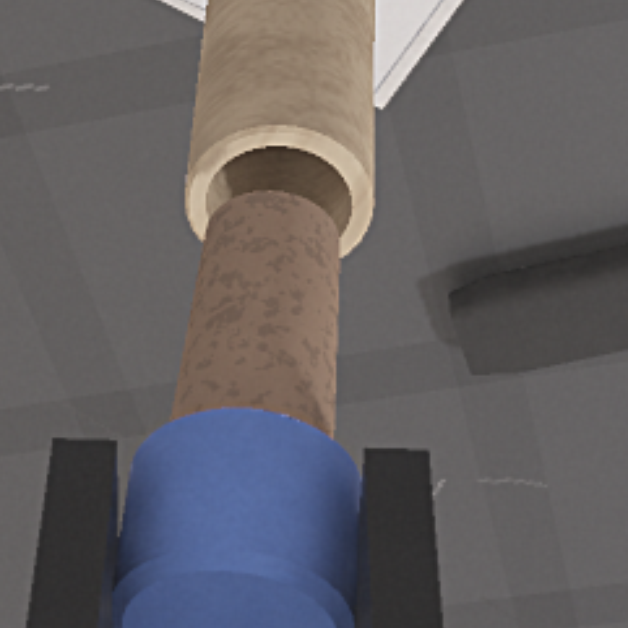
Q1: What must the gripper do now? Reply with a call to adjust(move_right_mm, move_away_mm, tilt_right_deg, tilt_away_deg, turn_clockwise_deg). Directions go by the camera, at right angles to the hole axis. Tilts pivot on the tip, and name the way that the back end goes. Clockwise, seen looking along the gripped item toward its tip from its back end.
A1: adjust(0.3, 4.7, 2, -5, 0)
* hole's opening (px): [278, 205]
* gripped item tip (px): [272, 240]
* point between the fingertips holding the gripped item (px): [237, 537]
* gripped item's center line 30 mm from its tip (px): [238, 551]
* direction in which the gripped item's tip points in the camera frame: [0.10, -0.76, 0.65]
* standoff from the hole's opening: 10.5 mm
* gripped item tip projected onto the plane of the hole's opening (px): [277, 159]
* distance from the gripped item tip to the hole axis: 4.7 mm
